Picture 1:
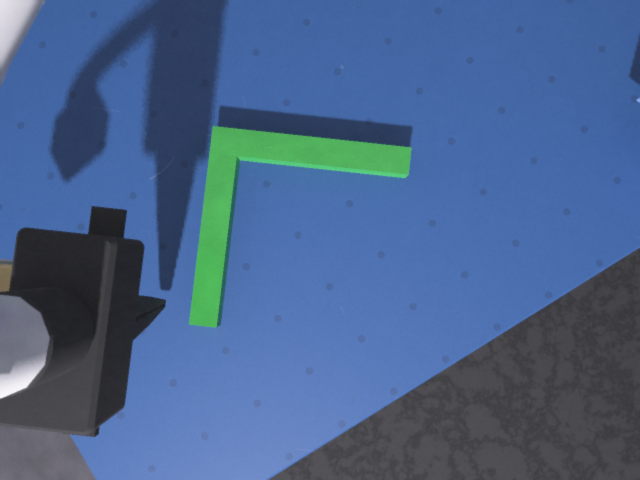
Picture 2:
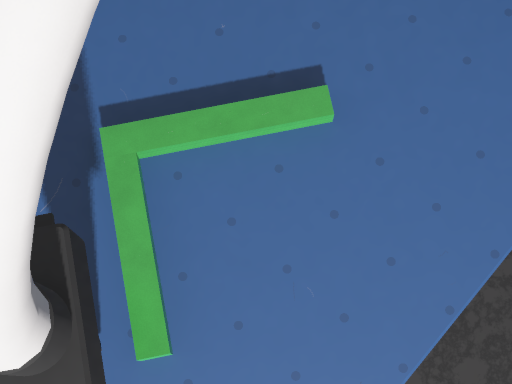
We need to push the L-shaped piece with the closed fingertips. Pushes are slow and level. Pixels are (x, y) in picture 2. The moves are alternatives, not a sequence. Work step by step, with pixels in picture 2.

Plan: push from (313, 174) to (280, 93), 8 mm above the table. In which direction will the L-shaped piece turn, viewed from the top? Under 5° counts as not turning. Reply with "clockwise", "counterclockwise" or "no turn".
Center of mass: (181, 183)
Looking along the push, its line passes 90 mm right of the center of mass.
Pushing on the right turns it counterclockwise.
Answer: counterclockwise

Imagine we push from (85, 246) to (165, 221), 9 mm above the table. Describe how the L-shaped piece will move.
Center of mass: (181, 183)
Looking along the push, its line passes 23 mm right of the center of mass.
Pushing on the right turns it counterclockwise.
Answer: It slides, and turns counterclockwise by about 10° (seen from above).

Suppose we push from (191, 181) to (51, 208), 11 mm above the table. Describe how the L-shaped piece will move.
Center of mass: (181, 183)
Looking along the push, its line passes 1 mm left of the center of mass.
That leaves almost no lever to turn it.
Answer: It slides along with almost no turn.
